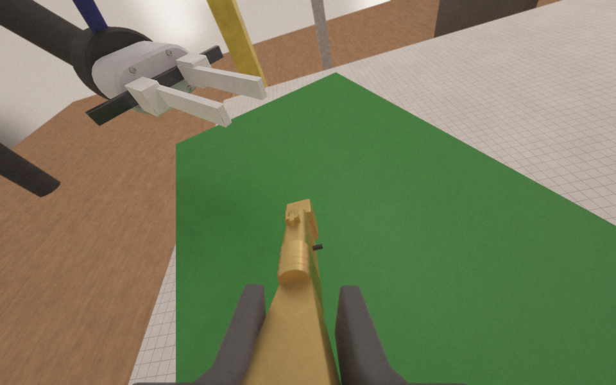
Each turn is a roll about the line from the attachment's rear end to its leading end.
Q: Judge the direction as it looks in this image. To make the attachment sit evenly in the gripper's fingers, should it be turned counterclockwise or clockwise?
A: clockwise
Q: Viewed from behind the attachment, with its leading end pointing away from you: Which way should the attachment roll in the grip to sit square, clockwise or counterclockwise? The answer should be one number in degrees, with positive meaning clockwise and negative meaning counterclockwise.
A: +17
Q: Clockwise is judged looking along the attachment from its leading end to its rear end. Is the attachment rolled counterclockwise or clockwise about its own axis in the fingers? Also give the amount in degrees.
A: 17° clockwise
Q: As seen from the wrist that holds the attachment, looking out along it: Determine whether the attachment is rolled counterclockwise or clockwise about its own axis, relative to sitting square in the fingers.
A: counterclockwise
